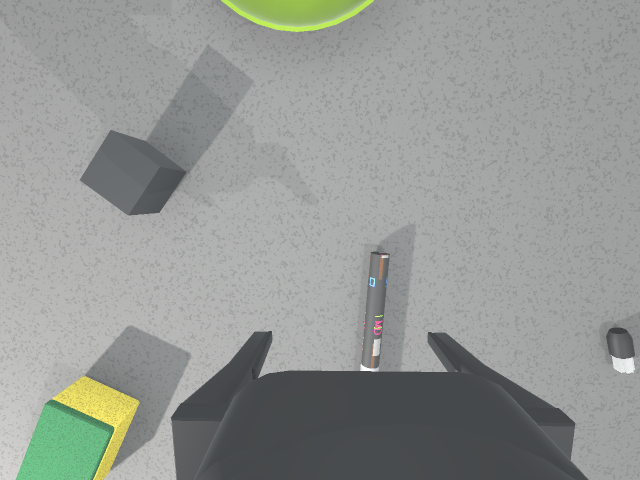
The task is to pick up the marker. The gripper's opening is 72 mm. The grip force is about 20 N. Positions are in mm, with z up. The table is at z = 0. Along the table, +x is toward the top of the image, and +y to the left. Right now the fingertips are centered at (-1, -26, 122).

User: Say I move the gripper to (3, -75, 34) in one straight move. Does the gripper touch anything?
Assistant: No
